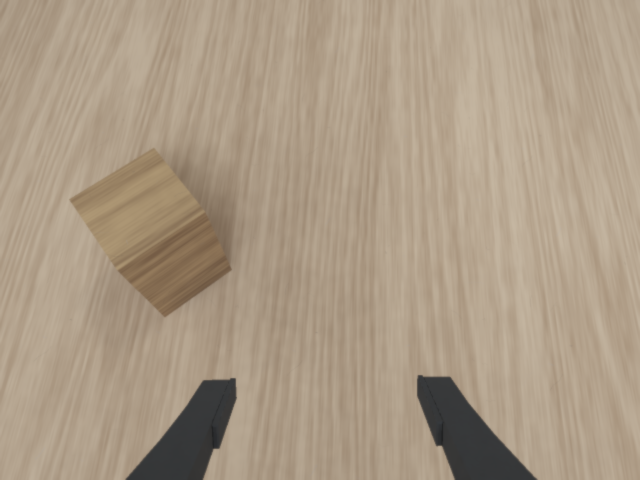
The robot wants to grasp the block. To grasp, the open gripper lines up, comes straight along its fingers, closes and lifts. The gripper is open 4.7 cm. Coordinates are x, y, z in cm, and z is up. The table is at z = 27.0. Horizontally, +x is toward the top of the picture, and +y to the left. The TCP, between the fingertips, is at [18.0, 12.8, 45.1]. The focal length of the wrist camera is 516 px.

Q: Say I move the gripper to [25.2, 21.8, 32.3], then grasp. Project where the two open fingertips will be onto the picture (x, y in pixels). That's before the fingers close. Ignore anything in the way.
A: [118, 289] and [204, 288]

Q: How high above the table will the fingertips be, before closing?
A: 5.3 cm

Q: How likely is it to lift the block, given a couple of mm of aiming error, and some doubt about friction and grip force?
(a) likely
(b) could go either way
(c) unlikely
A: c

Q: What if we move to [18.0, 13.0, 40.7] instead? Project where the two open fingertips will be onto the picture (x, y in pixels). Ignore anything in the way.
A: [252, 408] and [391, 406]
